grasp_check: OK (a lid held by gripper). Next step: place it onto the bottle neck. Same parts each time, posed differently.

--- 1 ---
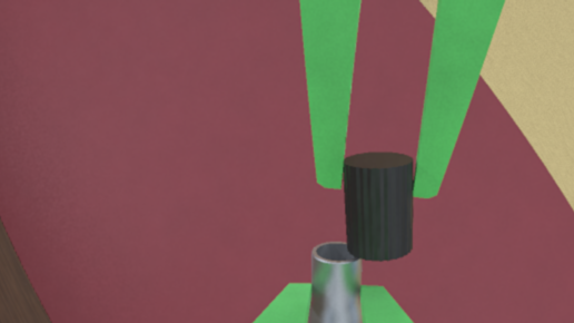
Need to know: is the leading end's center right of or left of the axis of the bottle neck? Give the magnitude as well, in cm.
1.5 cm right
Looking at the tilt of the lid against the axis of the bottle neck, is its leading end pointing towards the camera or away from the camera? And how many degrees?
0 degrees
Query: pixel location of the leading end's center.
(379,247)
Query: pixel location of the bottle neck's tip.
(337,251)

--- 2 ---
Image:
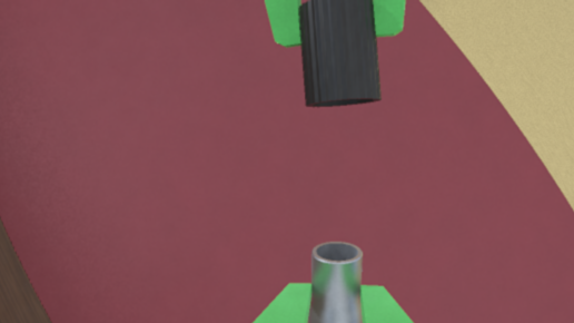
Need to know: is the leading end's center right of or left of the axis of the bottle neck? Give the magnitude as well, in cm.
0.0 cm
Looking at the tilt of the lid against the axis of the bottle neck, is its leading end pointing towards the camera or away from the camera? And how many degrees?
12 degrees towards
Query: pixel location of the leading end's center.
(343,102)
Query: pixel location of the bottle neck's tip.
(337,251)

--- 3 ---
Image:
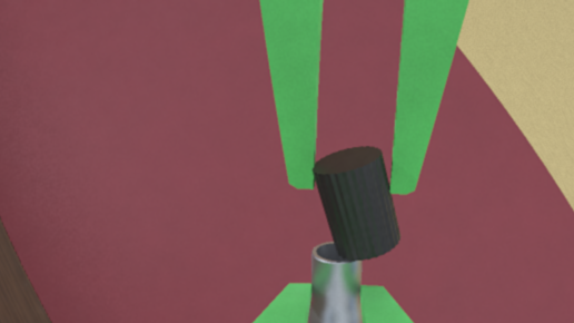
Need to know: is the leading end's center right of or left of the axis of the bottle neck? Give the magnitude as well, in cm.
1.1 cm right
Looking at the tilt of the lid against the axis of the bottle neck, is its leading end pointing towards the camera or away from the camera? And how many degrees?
6 degrees away
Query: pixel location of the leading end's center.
(368,242)
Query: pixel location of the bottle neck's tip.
(337,251)

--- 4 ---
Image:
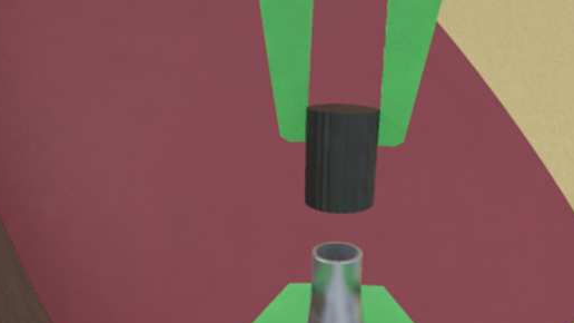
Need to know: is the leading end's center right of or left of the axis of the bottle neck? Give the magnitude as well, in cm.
0.0 cm
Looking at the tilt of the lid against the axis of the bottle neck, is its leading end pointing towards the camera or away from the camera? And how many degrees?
0 degrees
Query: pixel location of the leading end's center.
(339,201)
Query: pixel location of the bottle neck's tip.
(337,251)
